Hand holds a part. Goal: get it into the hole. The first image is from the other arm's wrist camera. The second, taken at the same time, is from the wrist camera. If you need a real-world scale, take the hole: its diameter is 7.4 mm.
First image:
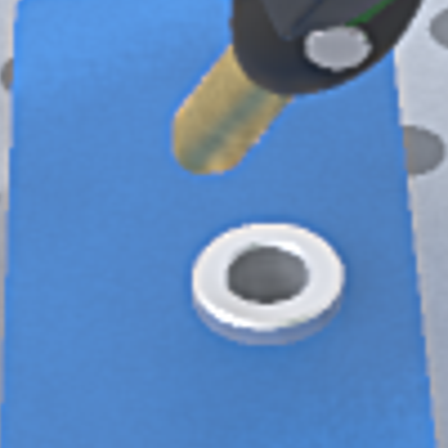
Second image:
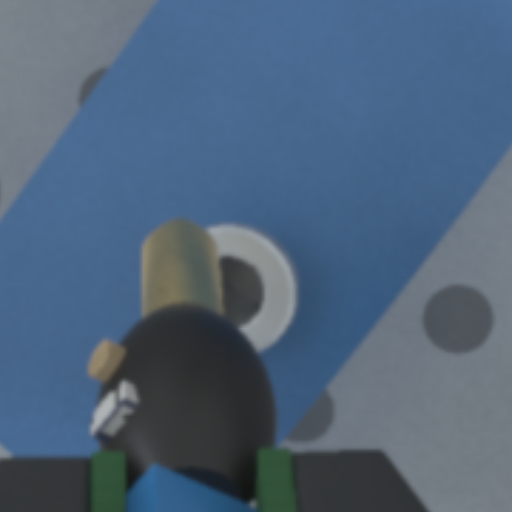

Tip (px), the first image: (193, 155)
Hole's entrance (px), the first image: (267, 271)
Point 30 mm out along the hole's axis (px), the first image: (255, 3)
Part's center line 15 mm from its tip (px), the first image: (271, 59)
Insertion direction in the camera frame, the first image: [0.03, 0.67, 0.74]
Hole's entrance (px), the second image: (227, 293)
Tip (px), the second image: (179, 235)
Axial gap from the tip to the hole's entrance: 10 mm
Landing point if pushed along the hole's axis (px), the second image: (206, 221)
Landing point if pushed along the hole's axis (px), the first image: (199, 240)
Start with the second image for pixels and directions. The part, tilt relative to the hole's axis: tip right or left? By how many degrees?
Left, 14.9°
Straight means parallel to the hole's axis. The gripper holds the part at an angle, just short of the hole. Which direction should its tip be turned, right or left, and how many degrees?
Right, 14.9 degrees
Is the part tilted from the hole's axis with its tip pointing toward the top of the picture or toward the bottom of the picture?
Up
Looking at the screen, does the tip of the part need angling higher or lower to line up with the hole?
Lower
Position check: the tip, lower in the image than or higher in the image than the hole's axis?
Higher
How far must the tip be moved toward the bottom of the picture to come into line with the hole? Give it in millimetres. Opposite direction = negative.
7
